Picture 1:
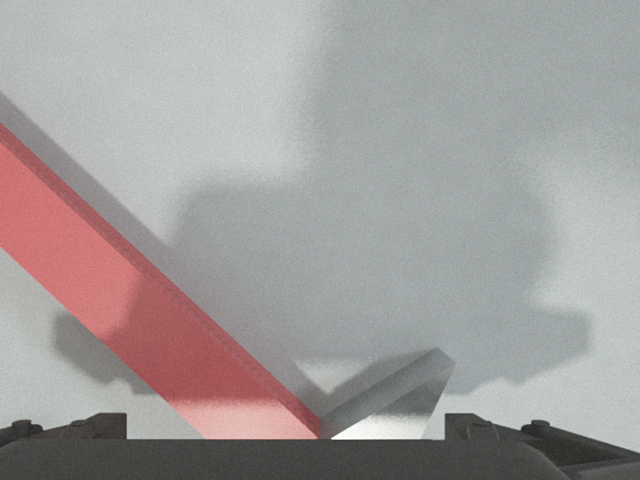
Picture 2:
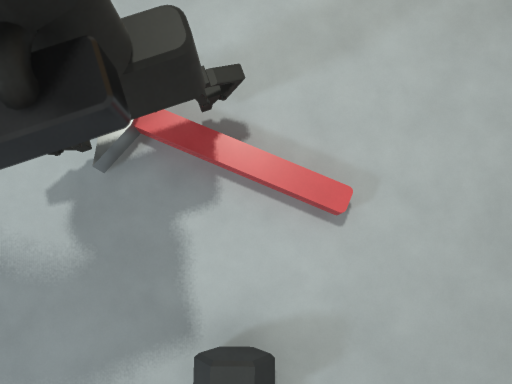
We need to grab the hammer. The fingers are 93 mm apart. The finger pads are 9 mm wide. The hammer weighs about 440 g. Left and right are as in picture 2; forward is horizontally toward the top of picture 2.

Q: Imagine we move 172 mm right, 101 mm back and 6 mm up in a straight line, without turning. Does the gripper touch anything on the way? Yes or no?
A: Yes
